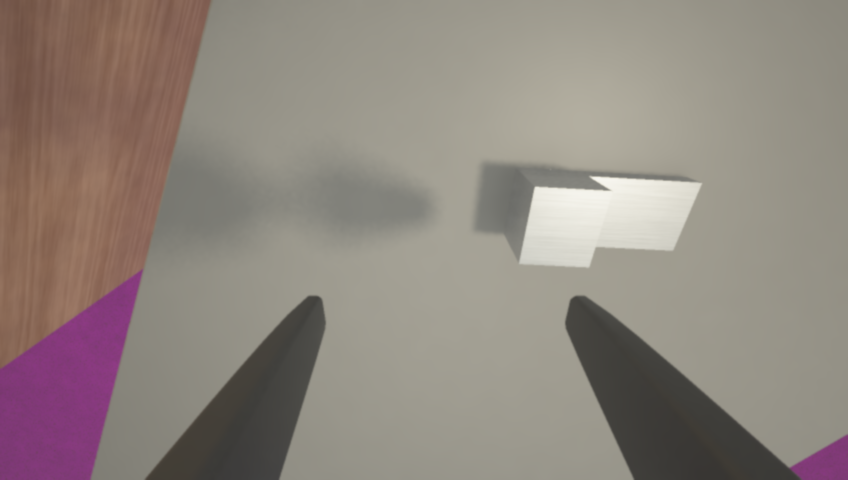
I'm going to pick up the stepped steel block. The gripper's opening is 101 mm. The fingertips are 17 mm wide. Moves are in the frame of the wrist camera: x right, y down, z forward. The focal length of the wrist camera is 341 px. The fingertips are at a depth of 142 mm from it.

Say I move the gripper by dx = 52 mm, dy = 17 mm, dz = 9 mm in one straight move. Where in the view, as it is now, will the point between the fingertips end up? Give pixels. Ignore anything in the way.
(562, 345)

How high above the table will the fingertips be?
103 mm

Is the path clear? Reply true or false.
true

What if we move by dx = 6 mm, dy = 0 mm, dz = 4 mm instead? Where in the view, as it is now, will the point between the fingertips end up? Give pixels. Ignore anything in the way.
(459, 308)

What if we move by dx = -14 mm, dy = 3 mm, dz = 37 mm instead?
(415, 302)

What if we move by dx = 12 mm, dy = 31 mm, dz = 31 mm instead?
(465, 358)

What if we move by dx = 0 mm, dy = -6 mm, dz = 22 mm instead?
(443, 288)

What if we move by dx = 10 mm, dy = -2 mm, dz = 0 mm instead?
(469, 305)

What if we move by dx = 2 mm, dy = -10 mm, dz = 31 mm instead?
(447, 278)
